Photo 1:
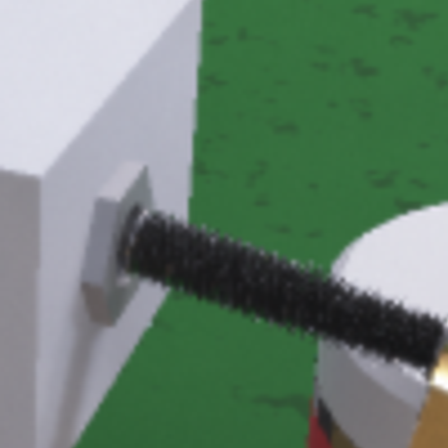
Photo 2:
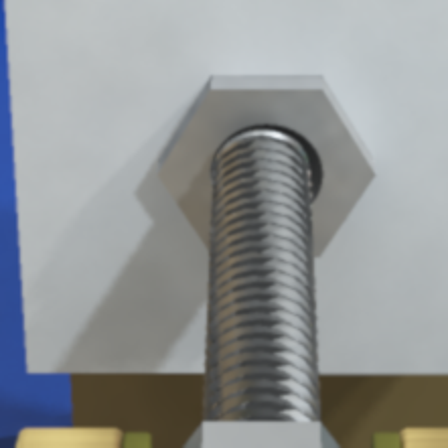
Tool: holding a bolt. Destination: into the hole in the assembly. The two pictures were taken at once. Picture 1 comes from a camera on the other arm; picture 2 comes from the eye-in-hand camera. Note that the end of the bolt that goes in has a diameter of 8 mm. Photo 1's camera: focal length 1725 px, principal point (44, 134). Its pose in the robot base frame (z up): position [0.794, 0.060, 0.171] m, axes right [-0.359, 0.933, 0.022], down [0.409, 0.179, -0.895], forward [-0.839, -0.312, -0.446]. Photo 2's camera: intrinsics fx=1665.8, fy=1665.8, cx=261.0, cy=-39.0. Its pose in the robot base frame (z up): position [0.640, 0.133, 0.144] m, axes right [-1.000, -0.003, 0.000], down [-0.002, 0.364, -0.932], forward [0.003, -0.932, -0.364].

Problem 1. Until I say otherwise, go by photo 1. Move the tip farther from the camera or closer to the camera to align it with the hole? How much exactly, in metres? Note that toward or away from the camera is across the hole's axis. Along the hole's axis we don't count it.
0.0009 m farther
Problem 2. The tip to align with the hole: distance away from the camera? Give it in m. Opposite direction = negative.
0.0009
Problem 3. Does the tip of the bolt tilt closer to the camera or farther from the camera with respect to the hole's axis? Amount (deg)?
5 degrees closer
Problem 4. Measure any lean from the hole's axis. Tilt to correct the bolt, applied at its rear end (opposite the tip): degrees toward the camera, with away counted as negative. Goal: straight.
5°
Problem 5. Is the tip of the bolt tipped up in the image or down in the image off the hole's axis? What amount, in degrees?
8 degrees up
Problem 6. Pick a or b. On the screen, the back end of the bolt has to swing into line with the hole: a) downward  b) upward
b
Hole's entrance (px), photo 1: (129, 245)
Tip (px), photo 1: (135, 239)
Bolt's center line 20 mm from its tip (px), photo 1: (314, 303)
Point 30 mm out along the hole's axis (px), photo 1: (408, 304)
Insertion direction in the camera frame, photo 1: [-0.93, -0.18, 0.31]
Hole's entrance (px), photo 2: (266, 174)
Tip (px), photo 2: (261, 166)
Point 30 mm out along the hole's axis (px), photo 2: (266, 398)
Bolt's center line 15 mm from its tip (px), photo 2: (261, 292)
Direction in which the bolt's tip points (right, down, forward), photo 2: [0.00, -0.51, 0.86]
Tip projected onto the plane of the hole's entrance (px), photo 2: (261, 162)
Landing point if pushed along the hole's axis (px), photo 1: (129, 238)
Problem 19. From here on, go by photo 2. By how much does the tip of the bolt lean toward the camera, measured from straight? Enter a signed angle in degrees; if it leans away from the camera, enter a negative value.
9°
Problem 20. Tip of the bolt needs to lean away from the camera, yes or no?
Yes
